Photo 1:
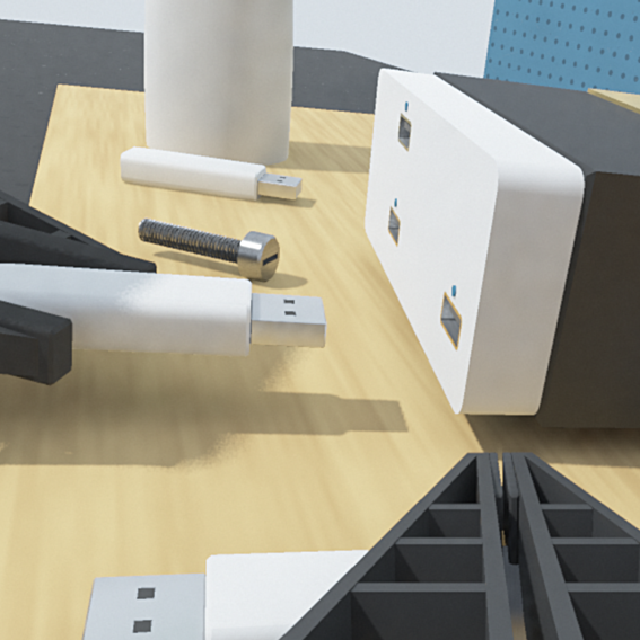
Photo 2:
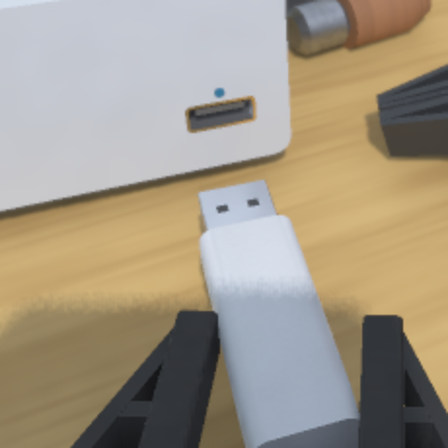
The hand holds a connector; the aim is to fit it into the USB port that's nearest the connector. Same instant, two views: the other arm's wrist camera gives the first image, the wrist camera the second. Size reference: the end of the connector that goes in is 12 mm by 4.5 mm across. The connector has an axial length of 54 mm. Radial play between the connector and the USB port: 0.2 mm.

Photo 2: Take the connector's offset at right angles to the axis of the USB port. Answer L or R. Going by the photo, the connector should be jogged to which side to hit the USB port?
R
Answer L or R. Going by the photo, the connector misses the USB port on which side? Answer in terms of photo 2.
L
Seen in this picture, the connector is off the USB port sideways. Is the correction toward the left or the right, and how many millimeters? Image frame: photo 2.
Toward the right, 3 mm
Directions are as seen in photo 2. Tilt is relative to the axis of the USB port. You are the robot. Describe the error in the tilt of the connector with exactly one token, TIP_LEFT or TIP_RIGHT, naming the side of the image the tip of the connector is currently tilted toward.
TIP_RIGHT
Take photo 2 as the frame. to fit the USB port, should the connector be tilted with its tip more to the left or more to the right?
left
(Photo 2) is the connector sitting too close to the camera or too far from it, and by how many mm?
too far from the camera, 2 mm
